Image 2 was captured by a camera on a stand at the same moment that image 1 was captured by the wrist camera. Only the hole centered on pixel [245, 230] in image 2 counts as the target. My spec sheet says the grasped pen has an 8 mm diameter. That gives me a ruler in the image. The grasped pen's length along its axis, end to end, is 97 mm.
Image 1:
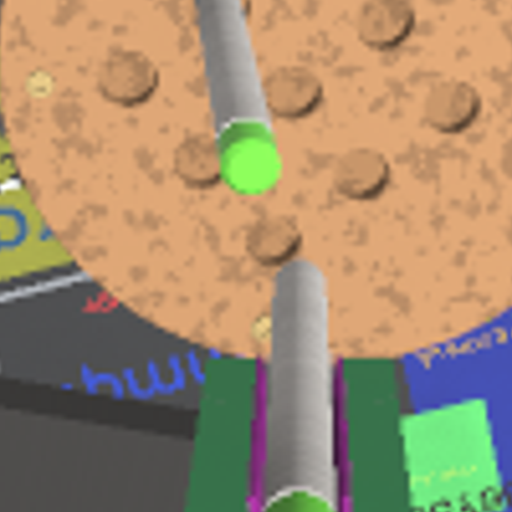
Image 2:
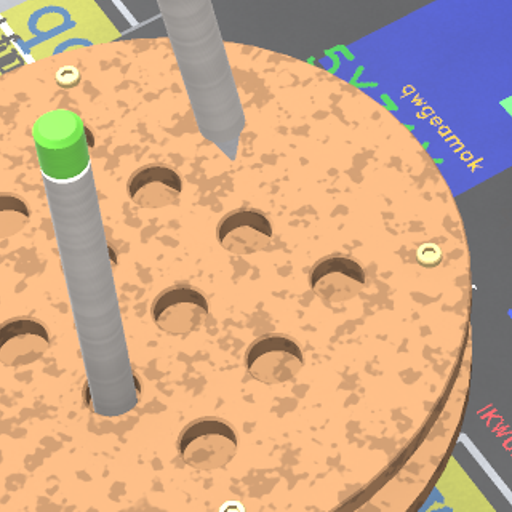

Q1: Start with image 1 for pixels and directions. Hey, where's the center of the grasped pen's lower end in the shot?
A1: (299, 259)

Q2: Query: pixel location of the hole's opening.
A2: (361, 177)

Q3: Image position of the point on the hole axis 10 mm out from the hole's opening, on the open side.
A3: (369, 198)

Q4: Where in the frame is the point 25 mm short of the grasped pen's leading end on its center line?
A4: (299, 315)

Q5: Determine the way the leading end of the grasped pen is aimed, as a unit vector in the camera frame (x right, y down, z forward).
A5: [0.06, -0.35, 0.93]

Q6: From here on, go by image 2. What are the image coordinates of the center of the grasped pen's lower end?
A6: (233, 159)

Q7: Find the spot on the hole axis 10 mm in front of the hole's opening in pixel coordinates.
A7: (241, 198)

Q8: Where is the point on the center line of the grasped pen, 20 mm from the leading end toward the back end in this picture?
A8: (214, 97)

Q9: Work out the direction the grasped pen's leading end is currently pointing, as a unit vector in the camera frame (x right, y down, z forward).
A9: [0.09, 0.53, 0.84]

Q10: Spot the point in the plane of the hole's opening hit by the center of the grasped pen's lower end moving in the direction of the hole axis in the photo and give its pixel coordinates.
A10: (250, 301)

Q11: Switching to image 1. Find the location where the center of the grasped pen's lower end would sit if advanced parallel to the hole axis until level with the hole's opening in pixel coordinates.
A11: (275, 160)

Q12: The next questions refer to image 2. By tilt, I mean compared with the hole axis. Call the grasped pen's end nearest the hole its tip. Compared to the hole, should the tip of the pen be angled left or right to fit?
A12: Left.

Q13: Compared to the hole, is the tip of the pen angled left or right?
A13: Right.

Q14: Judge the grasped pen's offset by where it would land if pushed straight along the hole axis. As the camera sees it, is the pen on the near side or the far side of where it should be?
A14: the near side

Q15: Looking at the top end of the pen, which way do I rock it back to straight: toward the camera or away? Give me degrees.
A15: Away from the camera, 7°

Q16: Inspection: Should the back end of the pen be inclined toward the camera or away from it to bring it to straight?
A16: The back end should be inclined 7° away from the camera.

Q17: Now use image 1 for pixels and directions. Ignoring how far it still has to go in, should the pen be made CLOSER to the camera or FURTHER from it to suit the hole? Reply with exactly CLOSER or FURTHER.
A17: FURTHER
